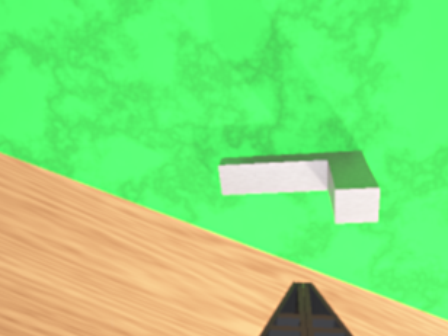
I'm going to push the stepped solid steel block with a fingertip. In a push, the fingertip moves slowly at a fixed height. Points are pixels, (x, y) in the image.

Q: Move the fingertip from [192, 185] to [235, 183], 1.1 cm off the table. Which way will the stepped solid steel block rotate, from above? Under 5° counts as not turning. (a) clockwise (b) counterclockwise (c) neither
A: c
